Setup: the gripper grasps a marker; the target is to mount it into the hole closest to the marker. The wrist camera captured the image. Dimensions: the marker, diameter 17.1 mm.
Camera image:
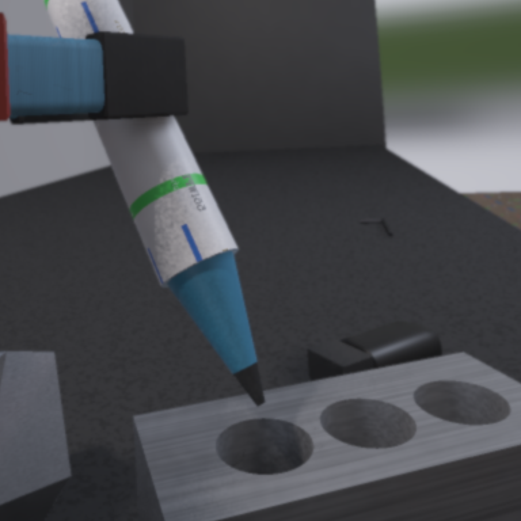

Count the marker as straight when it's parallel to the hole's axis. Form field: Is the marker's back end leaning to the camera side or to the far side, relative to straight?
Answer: The back end leans 22° to the far side.
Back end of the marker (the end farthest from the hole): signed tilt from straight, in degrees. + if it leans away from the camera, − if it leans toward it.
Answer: 22°
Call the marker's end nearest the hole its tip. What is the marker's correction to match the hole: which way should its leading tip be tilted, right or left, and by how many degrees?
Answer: Left, 23 degrees
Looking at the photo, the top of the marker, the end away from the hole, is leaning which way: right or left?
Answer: left
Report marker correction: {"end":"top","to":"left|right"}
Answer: {"end":"top","to":"right"}
